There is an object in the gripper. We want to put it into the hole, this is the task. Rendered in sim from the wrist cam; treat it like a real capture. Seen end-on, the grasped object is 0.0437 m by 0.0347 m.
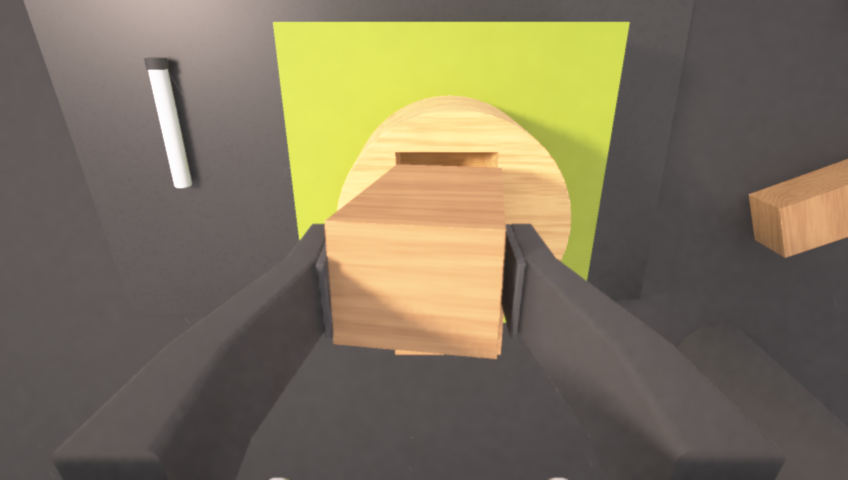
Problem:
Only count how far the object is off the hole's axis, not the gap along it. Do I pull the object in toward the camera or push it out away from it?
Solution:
Pull it in toward the camera, 2.0 mm.
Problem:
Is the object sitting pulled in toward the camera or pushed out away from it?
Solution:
Pushed out away from the camera, 2.0 mm.
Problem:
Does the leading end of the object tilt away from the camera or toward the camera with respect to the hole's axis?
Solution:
Away
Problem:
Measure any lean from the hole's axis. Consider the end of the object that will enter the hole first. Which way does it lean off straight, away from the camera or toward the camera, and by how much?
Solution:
Away from the camera, 6.0°
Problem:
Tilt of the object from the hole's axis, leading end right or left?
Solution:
Right
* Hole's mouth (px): (446, 191)
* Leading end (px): (447, 206)
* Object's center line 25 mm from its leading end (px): (440, 223)
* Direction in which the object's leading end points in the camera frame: [0.15, -0.32, 0.94]
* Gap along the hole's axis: 1.42 cm
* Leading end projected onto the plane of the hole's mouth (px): (445, 196)
